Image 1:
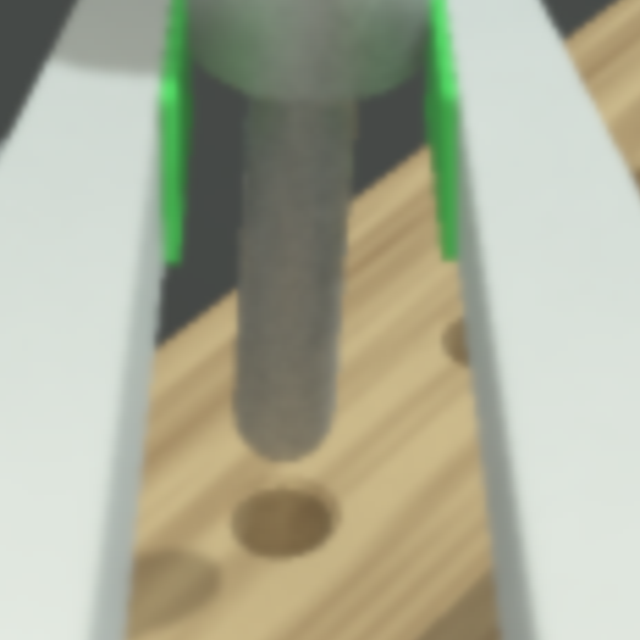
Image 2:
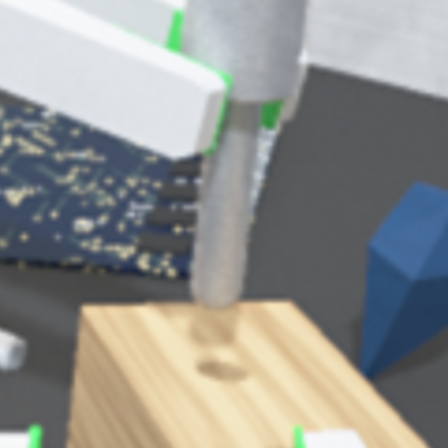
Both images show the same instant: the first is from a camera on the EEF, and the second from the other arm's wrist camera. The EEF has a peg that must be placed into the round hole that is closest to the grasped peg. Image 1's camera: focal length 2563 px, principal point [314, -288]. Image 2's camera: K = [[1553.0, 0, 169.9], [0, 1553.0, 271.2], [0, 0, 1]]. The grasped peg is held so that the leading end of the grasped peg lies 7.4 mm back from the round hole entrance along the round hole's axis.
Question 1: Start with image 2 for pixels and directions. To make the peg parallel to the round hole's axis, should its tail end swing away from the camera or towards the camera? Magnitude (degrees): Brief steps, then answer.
Tip at [214, 308]
30 mm back along its center line: [237, 79]
If it were straight, that would be at [246, 77]
The difference has a component of 3.0 px towards the camera
At about 2.16 px/mm, that's 3.0 / 2.16 = 1.4 mm
Its tail end leans asin(1.4 / 30) = 3° that way, so its tip points away from the camera
Final answer: 3 deg away

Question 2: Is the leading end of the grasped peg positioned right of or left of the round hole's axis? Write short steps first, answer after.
Tip at [214, 308], round hole at [223, 368]
Gap along the axis ≈ 7.4 mm
Pushed straight in, it lands at [206, 362]
Its miss has a component of 17.7 px left
Scale that way ≈ 7.89 px/mm
Offset = 17.7 / 7.89 = 2.2 mm
Final answer: left
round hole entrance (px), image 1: [280, 515]
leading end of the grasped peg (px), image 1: [281, 448]
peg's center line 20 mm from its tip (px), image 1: [297, 178]
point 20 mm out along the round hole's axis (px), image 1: [278, 256]
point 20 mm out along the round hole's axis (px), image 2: [245, 220]
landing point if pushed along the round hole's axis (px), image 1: [282, 542]

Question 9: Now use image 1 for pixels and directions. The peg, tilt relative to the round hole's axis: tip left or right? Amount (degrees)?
3 deg left

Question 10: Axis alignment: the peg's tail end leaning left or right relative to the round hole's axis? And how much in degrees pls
3 deg right
